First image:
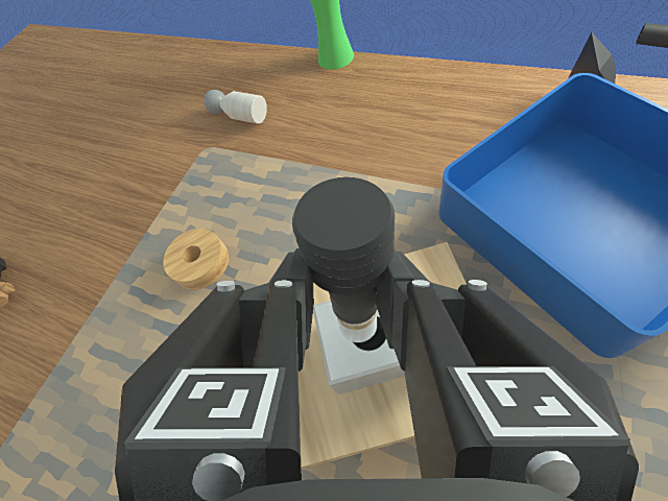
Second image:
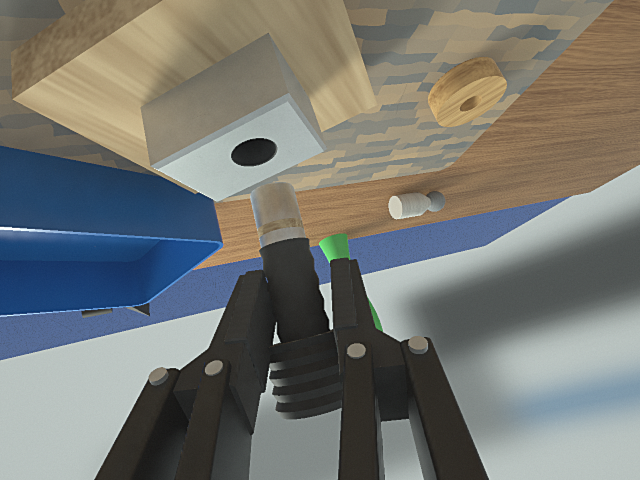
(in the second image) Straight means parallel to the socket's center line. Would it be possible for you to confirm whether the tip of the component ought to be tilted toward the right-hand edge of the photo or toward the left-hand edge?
It ought to be tilted toward the left-hand edge.

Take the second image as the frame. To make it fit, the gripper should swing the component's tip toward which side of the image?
Left

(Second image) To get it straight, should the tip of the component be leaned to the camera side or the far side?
Lean it 7° to the far side.

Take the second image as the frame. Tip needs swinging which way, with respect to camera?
Away from the camera.

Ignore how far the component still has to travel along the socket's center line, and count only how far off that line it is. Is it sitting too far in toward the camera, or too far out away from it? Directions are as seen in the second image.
Too far in toward the camera

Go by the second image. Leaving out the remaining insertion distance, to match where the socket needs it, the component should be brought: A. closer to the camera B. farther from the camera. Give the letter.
B

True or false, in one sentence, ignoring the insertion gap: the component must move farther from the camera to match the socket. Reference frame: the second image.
True, it must move farther from the camera.

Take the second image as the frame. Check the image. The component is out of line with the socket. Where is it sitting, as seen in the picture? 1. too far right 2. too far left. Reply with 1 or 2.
1

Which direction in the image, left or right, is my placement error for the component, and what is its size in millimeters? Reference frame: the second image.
Right, 2.5 mm

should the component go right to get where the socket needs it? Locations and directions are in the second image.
no
